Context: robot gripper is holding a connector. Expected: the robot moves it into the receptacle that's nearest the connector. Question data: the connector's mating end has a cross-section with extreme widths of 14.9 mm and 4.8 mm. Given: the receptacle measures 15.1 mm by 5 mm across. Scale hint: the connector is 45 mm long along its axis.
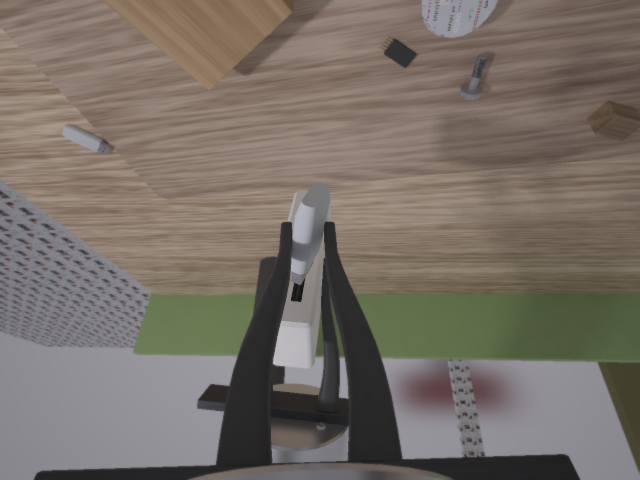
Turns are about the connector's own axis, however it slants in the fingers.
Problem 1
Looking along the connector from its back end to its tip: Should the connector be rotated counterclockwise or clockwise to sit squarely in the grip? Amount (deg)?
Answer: Counterclockwise, 24.0 degrees
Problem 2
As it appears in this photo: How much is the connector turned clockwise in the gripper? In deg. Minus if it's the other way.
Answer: 24.0
